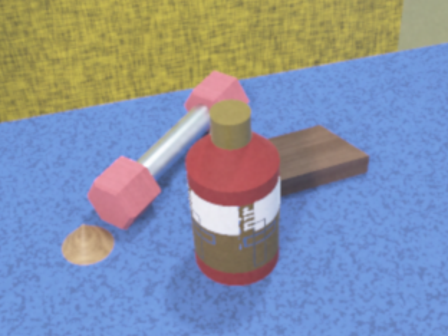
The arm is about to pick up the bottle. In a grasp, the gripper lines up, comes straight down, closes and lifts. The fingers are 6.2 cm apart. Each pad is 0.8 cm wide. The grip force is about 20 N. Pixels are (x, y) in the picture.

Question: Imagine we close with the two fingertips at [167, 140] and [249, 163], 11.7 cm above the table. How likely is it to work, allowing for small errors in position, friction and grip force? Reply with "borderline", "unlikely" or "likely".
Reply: unlikely
